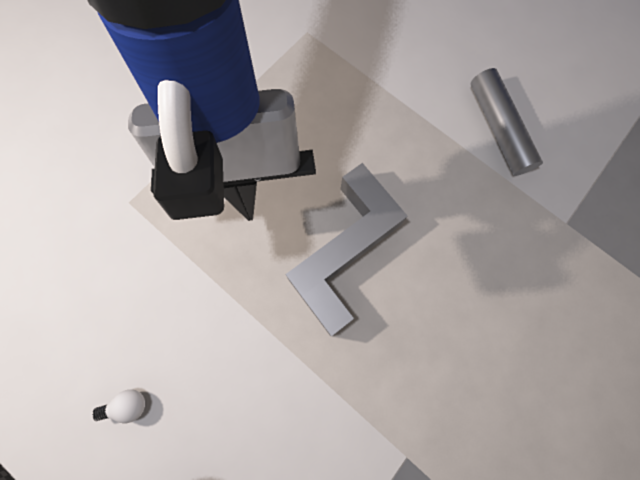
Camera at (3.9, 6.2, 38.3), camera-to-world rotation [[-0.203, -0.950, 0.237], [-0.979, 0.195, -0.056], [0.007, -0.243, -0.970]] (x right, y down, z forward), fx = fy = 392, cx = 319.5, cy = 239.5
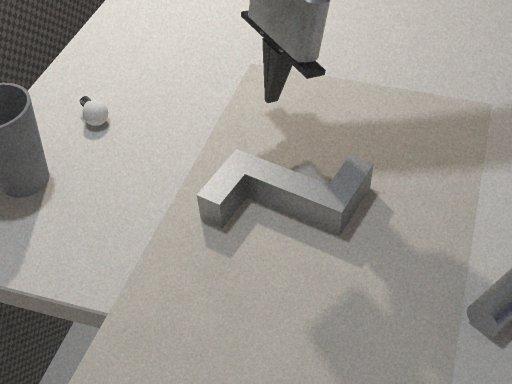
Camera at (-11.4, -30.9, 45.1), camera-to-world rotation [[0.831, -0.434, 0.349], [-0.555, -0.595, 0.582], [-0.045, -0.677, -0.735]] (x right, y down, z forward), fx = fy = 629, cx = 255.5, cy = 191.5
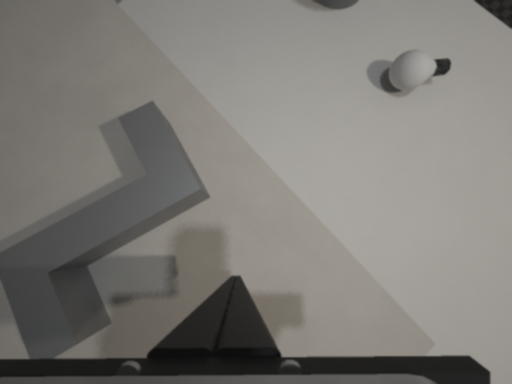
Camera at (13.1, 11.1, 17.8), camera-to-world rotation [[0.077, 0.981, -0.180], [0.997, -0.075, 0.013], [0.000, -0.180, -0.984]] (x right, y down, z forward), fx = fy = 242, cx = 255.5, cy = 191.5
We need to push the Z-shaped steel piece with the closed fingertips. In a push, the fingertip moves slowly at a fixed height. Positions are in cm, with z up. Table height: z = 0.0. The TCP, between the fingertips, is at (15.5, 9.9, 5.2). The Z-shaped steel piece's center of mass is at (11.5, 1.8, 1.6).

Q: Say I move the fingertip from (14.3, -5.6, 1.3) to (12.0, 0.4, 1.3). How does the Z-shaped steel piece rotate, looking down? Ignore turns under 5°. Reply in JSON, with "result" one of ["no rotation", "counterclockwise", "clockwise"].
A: {"result": "no rotation"}
